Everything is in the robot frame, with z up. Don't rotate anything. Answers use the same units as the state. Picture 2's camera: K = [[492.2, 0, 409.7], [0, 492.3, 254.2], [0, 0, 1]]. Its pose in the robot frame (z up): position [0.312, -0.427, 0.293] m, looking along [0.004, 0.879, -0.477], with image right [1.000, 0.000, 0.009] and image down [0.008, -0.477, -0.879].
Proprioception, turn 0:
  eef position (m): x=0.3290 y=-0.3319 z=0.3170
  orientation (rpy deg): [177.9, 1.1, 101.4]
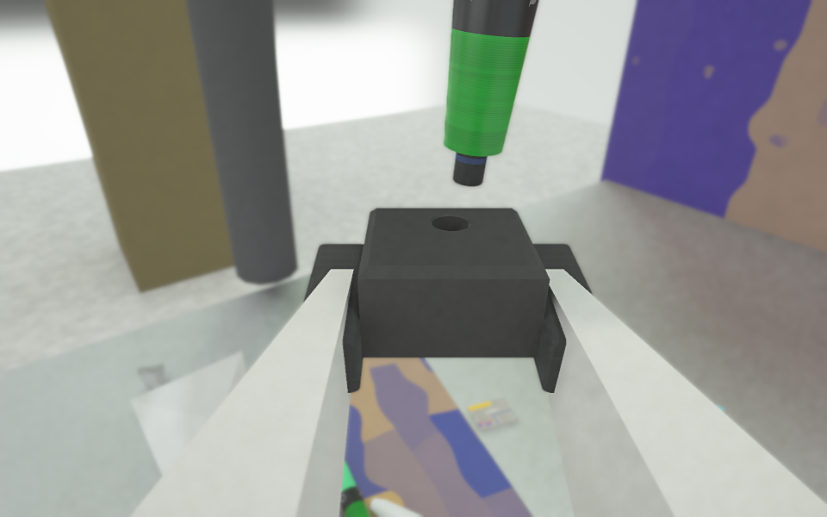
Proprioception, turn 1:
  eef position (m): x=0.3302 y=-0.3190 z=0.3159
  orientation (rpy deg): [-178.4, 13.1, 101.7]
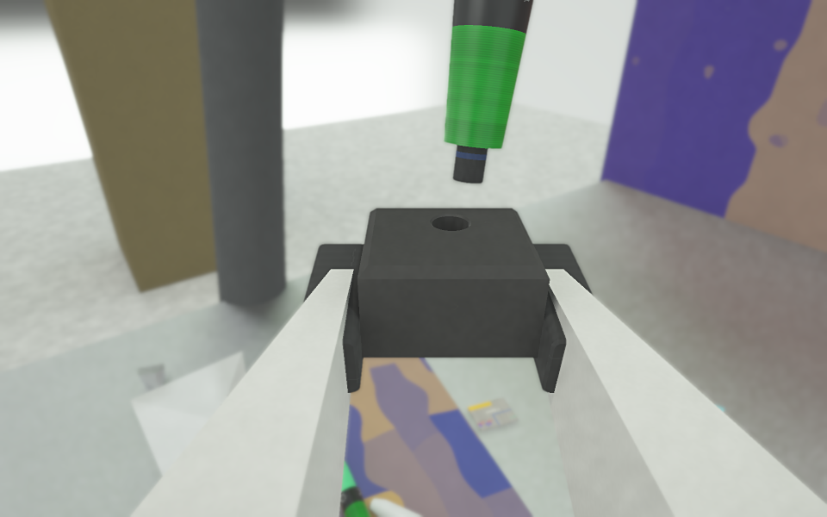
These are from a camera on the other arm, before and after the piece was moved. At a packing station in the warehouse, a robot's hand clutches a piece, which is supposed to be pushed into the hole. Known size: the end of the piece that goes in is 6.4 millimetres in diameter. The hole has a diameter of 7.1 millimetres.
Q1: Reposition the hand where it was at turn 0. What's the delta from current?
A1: x=-0.0012 y=-0.0129 z=0.0011

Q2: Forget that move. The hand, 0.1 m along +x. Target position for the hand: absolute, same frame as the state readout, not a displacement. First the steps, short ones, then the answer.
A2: Now at x=0.3302 y=-0.3190 z=0.3159
Move by x=0.1000 y=0.0000 z=0.0000
x: 0.3302 + 0.1000 = 0.4302
y: -0.3190 + 0.0000 = -0.3190
z: 0.3159 + 0.0000 = 0.3159
Answer: x=0.4302 y=-0.3190 z=0.3159
